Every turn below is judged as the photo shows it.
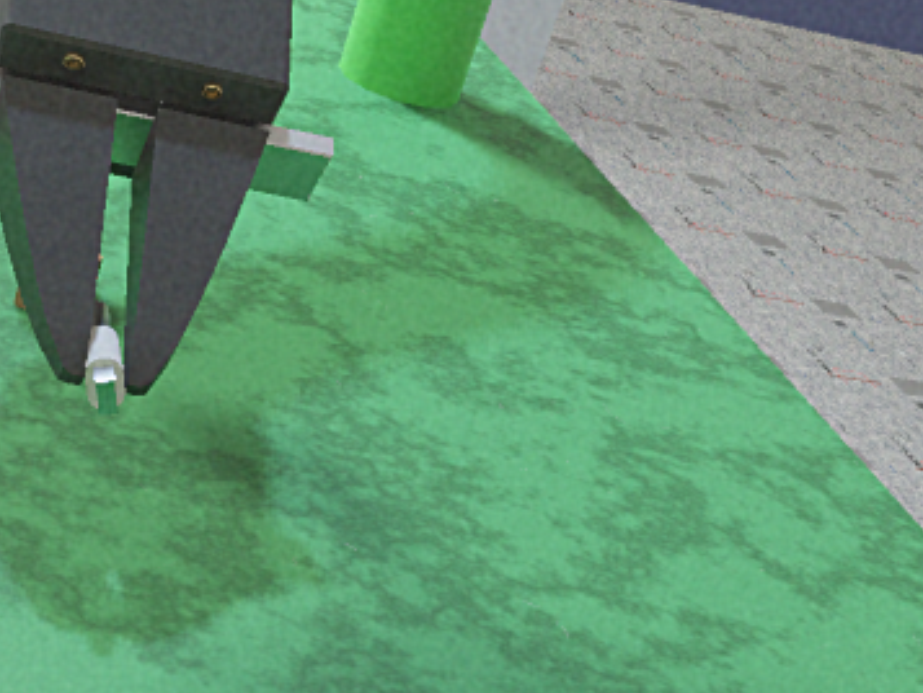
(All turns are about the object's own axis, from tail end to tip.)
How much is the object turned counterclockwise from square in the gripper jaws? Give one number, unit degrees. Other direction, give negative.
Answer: 18.1
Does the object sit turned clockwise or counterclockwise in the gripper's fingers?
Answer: counterclockwise
